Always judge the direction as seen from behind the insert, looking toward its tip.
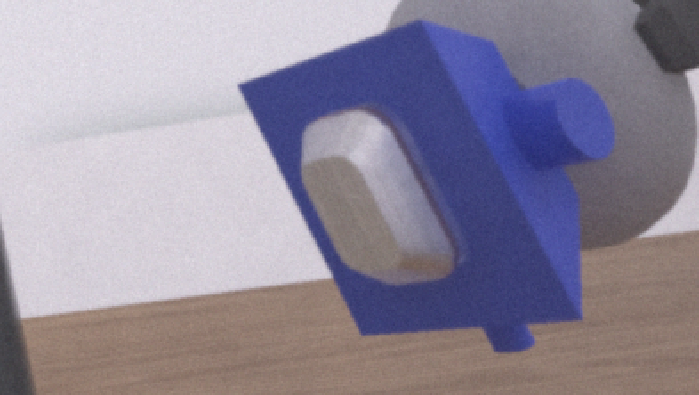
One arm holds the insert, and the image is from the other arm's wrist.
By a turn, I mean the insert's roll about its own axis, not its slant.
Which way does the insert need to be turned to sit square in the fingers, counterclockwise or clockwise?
clockwise
